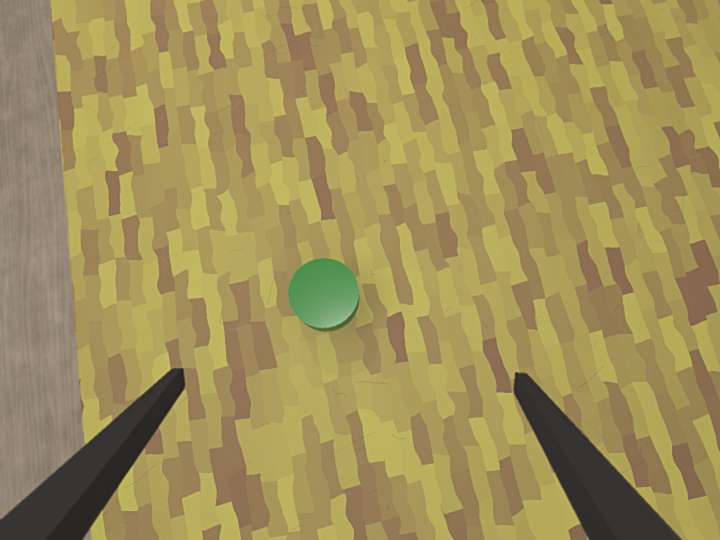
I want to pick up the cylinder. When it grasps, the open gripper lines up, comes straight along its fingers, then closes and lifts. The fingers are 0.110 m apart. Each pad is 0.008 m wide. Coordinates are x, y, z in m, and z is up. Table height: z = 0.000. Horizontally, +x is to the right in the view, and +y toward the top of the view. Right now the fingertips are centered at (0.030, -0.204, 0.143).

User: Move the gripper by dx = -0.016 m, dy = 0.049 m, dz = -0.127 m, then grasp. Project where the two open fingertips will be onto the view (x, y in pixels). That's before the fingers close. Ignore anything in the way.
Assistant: (241, 297) and (421, 299)

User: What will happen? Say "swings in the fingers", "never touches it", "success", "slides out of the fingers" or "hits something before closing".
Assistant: success

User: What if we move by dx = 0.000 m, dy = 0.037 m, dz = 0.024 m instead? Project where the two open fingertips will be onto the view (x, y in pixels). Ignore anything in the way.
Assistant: (165, 251) and (528, 254)

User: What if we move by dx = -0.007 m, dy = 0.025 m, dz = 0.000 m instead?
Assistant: (169, 302) and (487, 305)

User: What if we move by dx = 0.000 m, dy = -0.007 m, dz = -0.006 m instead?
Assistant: (189, 396) and (510, 401)

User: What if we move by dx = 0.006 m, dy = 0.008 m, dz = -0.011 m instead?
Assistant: (213, 353) and (520, 357)
